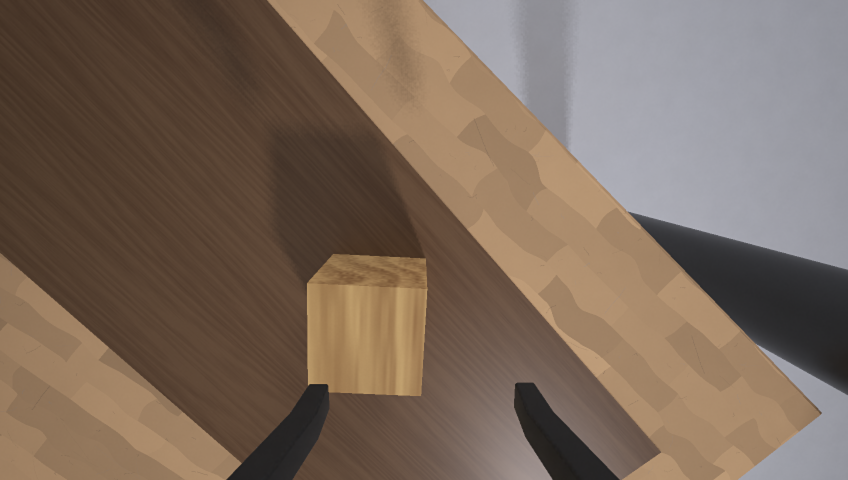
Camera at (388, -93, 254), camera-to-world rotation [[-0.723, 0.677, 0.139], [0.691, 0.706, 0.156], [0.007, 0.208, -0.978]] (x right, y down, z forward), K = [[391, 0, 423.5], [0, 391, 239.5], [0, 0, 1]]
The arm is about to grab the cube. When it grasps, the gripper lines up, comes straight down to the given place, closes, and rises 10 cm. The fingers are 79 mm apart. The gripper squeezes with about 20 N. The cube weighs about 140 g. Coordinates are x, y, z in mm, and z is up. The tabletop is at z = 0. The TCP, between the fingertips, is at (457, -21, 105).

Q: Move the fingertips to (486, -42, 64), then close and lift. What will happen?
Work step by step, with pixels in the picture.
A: Open fingertips: (280, 359) and (429, 358)
Their height above the table: 64 mm
Way in: clear.
Between the pads: nothing. They close 2 mm short of it.
Answer: The fingers miss it, and close on air.

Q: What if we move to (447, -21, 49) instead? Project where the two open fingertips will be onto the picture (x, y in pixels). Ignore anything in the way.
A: (364, 325) and (504, 324)

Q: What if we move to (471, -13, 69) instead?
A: (337, 381) and (487, 380)

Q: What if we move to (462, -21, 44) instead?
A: (347, 338) and (483, 338)

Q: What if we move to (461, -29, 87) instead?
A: (318, 368) and (487, 367)
